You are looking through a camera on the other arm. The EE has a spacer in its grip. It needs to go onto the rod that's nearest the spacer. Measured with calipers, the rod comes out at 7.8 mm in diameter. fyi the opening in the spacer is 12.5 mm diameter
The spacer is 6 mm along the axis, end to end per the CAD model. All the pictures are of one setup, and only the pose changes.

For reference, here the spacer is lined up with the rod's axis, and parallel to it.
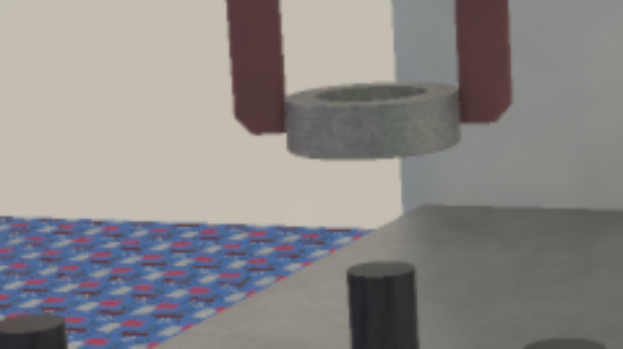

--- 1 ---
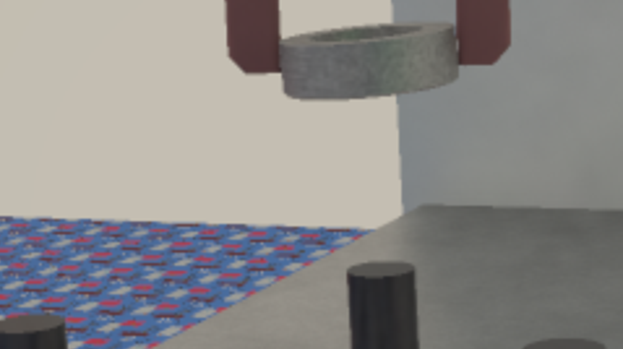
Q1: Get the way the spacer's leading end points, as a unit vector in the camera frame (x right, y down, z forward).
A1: [0.10, 0.97, 0.20]

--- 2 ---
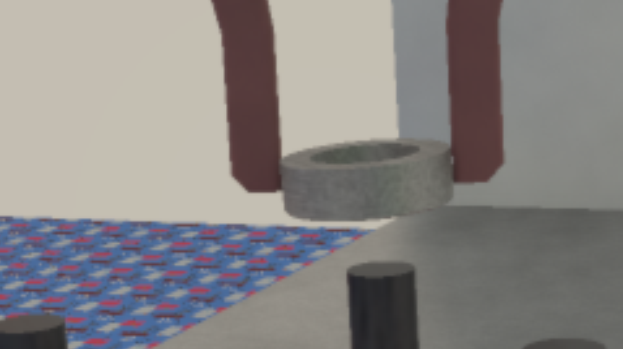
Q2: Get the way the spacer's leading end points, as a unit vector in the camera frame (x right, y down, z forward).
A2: [0.09, 0.98, 0.20]

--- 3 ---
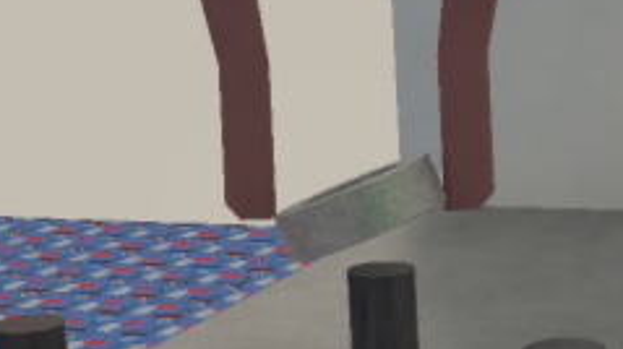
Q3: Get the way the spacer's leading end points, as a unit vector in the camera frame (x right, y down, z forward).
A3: [0.38, 0.92, 0.08]
